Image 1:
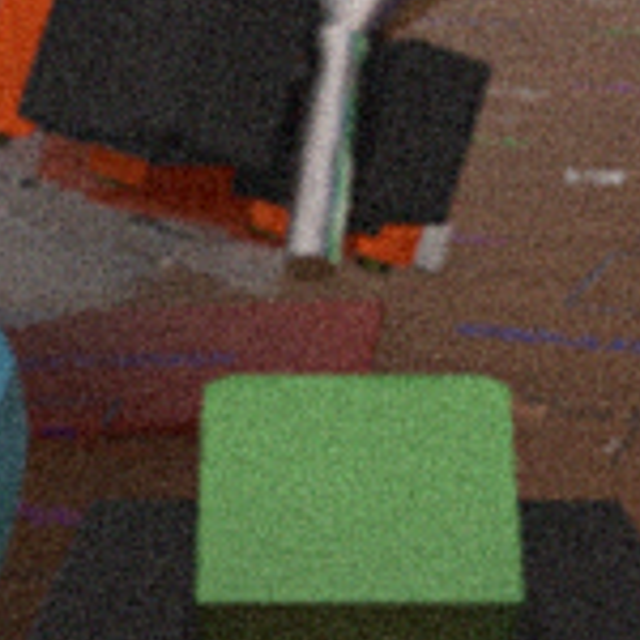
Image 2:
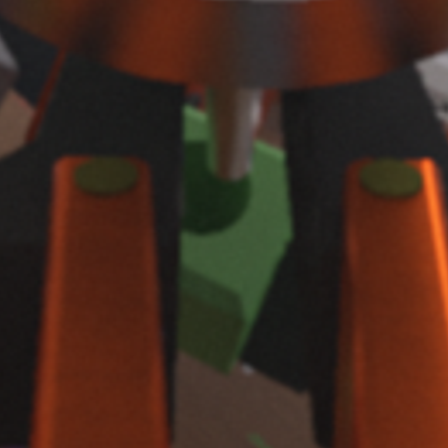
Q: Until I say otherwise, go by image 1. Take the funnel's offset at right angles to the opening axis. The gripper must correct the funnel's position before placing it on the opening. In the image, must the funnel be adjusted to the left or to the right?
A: To the right
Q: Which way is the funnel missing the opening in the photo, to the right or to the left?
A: It's missing it to the left.
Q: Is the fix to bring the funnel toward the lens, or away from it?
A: Toward the lens, 4 mm.
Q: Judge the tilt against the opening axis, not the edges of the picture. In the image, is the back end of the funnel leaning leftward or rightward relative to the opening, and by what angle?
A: Rightward, 5°
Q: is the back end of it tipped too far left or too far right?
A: right
